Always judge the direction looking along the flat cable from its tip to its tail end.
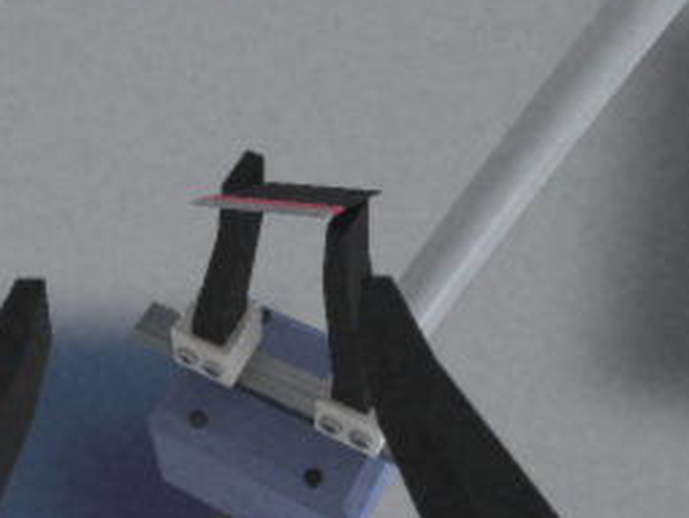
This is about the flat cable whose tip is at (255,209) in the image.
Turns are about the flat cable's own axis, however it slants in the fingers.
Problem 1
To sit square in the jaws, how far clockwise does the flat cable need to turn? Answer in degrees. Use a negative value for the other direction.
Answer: 15.6
